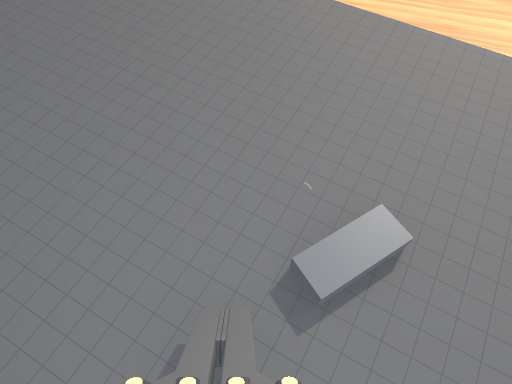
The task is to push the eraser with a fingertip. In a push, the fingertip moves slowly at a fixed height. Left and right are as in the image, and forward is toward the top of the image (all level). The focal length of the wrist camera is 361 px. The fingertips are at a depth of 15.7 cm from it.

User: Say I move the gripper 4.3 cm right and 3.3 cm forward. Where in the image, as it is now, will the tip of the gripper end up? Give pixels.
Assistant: (317, 250)

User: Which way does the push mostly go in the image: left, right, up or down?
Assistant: right

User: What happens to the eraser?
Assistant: It slides, and turns clockwise by about 15° (seen from above).
